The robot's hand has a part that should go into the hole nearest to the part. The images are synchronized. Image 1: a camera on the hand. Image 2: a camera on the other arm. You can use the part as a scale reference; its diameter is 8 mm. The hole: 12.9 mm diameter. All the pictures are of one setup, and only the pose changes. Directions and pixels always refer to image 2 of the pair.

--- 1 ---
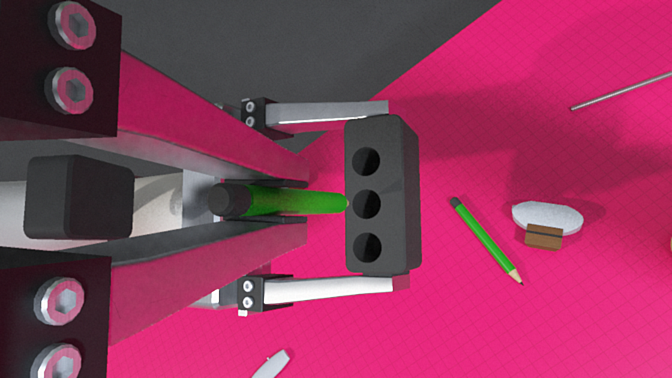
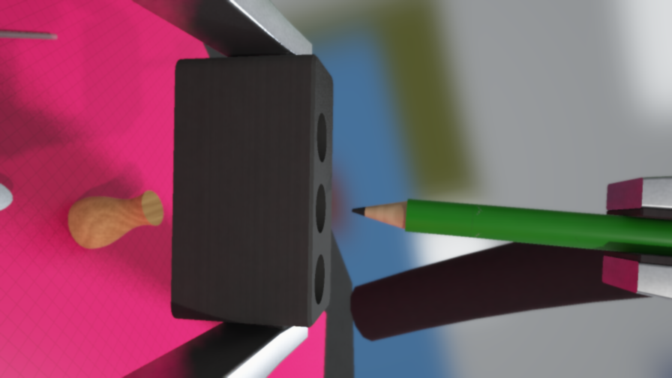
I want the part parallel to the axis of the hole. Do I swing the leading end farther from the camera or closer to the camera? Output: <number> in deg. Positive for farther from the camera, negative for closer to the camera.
0

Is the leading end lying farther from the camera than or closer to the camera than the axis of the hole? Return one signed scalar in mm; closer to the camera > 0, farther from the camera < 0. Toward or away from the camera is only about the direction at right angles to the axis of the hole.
4.7
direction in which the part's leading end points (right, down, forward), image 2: [-0.98, -0.08, 0.18]

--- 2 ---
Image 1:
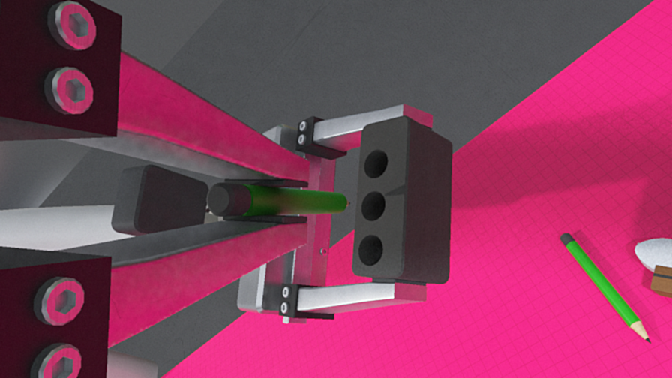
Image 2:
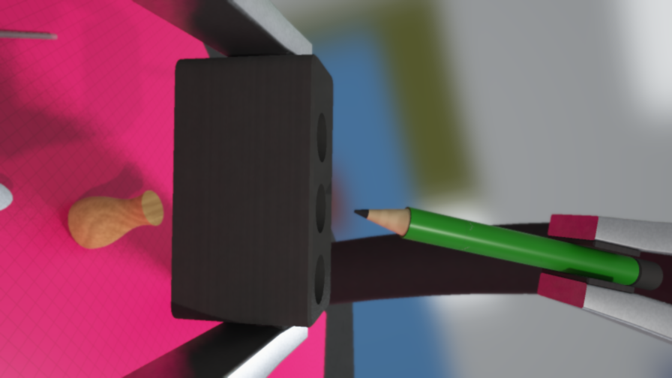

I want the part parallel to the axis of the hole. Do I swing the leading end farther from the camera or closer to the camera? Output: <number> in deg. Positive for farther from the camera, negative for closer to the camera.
22

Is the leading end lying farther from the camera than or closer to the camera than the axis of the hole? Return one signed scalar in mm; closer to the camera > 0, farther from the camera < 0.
5.0
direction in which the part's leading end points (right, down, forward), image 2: [-0.96, -0.22, -0.20]

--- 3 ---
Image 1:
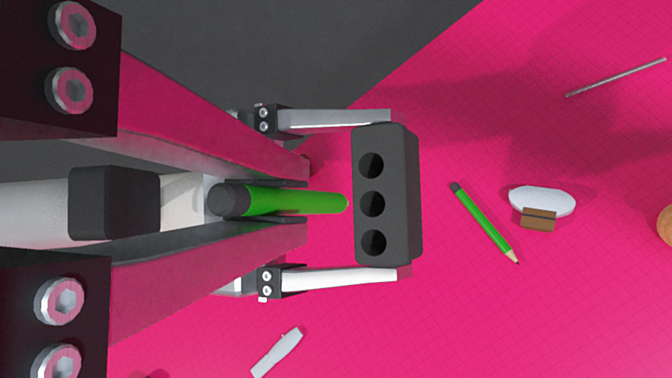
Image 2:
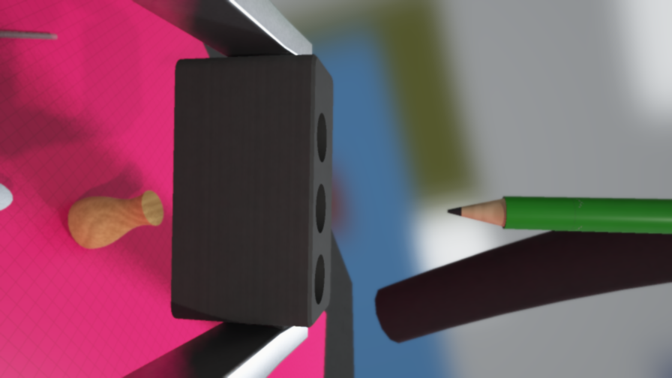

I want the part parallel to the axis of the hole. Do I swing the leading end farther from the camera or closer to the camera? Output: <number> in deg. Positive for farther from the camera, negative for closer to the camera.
0

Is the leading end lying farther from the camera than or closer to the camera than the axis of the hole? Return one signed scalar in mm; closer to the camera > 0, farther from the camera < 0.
0.0
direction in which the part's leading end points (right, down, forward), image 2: [-0.99, -0.01, 0.17]
